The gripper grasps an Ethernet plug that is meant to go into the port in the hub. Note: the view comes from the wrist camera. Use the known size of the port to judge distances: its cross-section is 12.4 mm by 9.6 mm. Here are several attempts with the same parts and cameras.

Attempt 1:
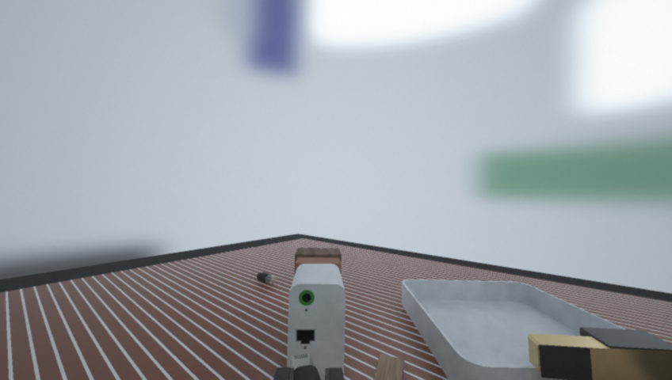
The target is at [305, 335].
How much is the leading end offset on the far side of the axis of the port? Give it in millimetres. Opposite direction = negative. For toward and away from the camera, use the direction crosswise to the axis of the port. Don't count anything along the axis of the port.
-1.2

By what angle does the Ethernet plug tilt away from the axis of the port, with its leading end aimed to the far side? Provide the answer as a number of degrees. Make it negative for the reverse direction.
+3

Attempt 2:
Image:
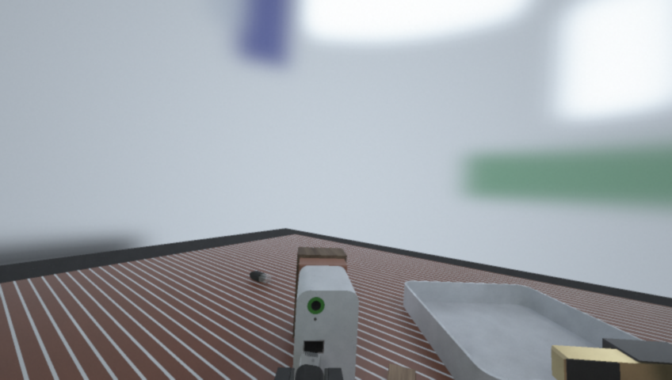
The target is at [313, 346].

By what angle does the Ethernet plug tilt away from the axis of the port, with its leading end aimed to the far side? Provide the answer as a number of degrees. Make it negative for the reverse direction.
+1

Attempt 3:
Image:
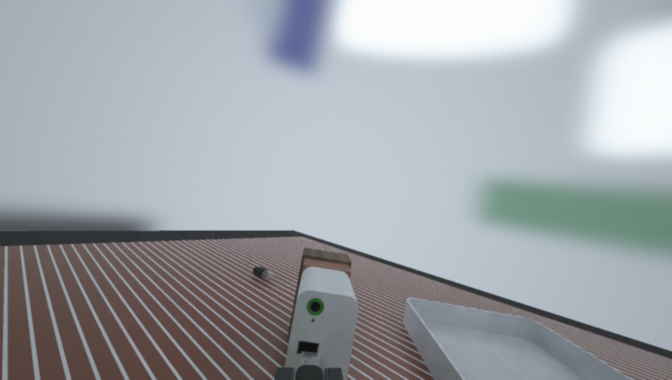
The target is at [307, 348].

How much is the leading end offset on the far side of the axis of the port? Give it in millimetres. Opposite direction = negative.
+0.2

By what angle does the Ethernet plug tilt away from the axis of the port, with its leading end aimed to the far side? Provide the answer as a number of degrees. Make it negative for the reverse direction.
0

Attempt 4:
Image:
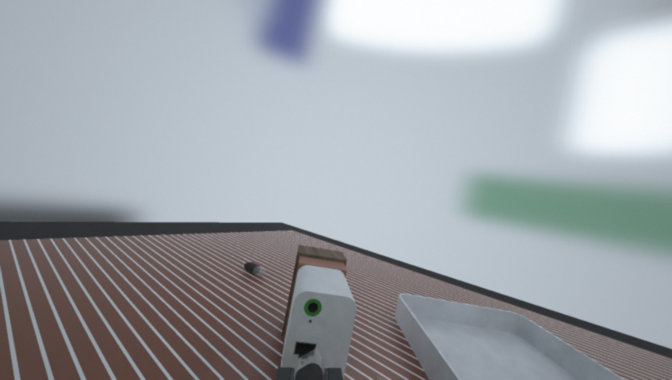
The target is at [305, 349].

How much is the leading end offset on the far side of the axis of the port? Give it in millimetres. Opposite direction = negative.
+0.5

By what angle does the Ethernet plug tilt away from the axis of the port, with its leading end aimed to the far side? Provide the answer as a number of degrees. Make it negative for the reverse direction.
+2

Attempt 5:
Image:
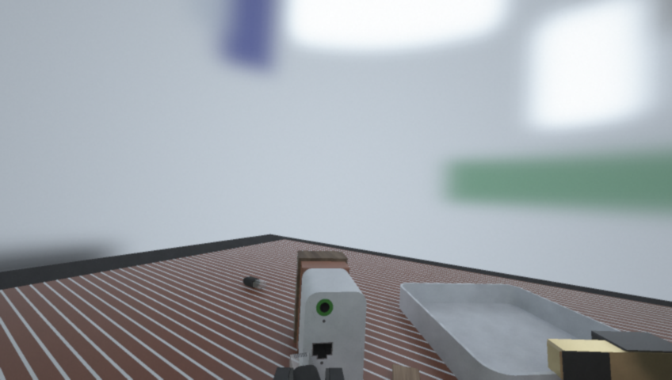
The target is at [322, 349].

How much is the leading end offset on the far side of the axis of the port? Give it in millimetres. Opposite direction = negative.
-3.1
